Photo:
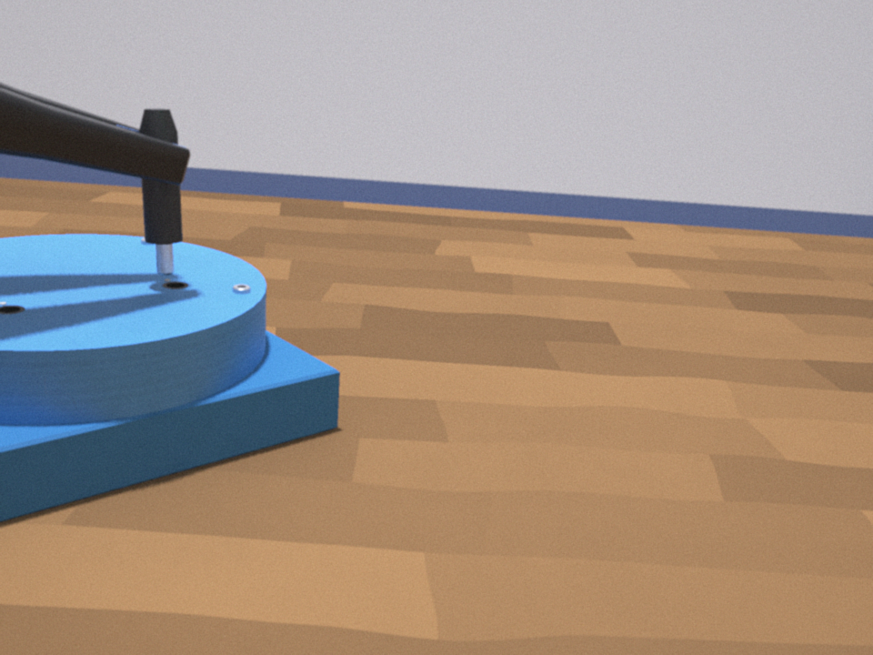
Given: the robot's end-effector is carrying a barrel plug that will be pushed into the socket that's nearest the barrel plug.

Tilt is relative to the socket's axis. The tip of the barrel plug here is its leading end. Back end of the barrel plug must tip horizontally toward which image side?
Right

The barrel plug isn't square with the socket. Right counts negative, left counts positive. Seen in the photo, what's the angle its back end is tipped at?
2°

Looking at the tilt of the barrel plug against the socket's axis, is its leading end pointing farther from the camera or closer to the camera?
Closer

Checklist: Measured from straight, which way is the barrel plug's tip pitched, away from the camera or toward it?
The tip is pitched 5° toward the camera.

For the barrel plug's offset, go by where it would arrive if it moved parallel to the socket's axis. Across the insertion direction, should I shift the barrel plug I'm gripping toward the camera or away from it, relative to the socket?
I should shift it away from the camera.

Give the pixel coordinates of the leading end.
(165, 274)

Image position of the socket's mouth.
(175, 285)

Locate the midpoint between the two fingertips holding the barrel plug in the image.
(174, 161)

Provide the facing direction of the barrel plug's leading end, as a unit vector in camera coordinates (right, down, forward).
[-0.03, 0.96, 0.27]

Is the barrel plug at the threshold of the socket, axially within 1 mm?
No

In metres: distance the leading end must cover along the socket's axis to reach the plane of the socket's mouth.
0.0046 m

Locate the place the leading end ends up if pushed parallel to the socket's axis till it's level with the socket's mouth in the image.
(166, 287)

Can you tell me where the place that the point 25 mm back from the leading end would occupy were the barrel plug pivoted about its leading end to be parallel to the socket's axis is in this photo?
(164, 198)

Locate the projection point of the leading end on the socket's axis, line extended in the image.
(175, 272)
